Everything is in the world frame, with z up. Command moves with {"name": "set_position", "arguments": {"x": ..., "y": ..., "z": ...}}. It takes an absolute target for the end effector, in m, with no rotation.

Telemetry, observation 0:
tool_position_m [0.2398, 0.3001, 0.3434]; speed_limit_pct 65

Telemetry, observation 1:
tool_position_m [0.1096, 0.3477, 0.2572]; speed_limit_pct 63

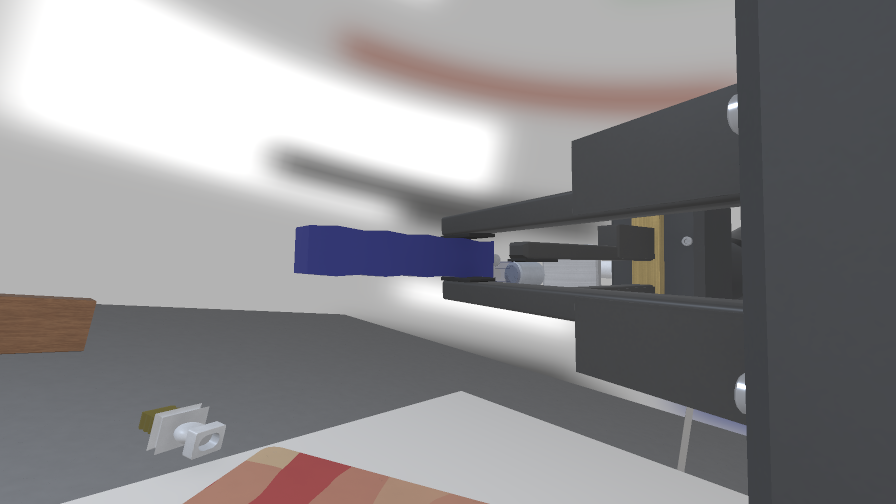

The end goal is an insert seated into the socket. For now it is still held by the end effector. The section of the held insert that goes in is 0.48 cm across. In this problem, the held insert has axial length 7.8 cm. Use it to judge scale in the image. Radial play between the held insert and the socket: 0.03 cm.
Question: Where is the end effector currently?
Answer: [0.1096, 0.3477, 0.2572]
